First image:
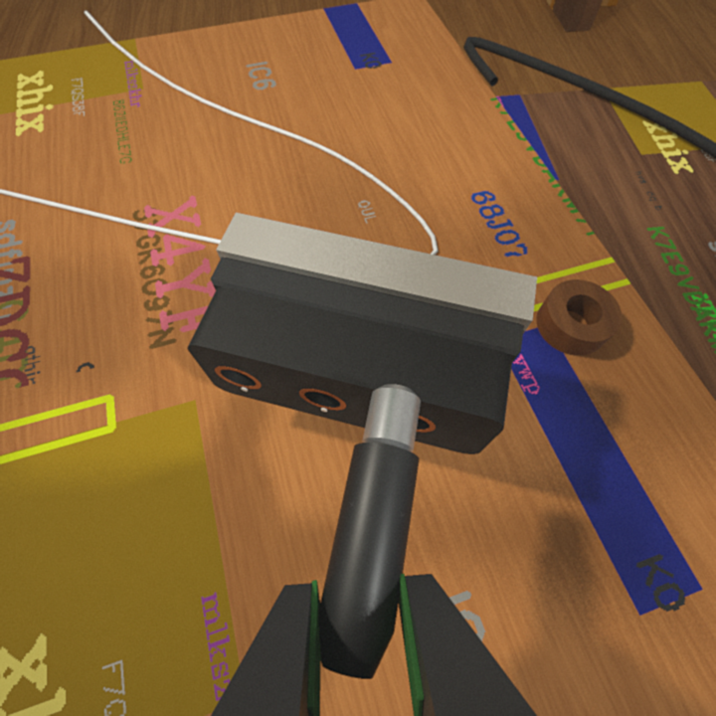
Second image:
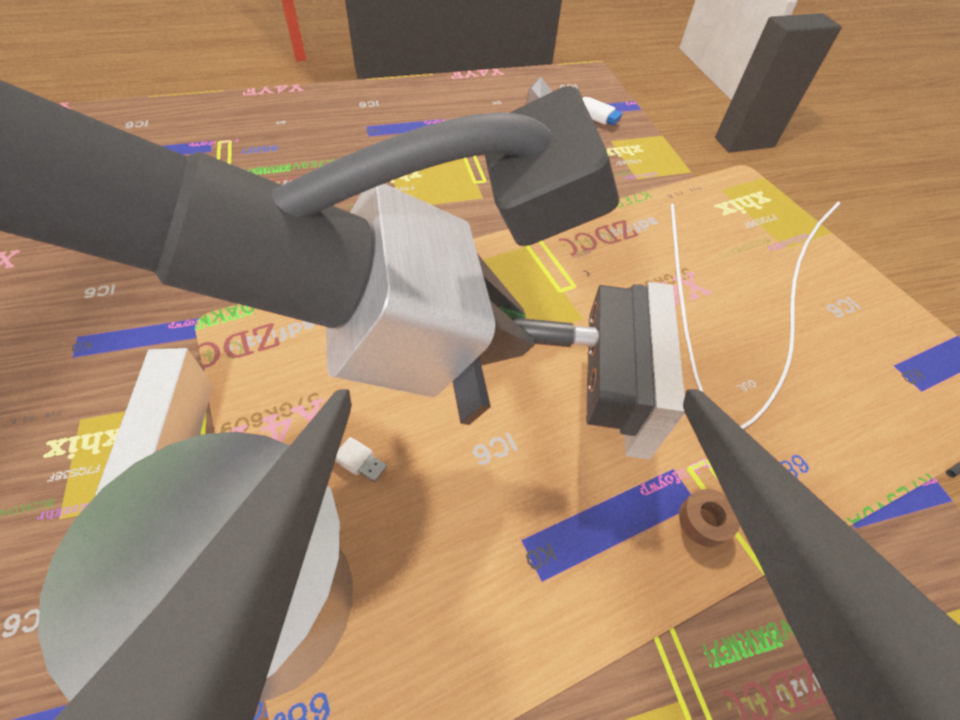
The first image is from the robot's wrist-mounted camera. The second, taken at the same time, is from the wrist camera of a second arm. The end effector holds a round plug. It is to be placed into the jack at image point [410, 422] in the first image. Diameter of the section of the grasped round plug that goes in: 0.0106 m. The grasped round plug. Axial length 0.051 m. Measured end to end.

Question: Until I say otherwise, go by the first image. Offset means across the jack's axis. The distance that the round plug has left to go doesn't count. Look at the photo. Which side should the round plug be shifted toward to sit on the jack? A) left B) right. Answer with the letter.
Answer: B
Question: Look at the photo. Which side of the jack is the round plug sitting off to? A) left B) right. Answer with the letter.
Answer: A
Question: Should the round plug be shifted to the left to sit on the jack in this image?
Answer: No
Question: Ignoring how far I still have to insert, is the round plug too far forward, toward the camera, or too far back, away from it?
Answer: It's too far forward.
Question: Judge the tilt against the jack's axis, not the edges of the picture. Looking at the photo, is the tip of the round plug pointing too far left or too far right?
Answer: It's pointing too far left.
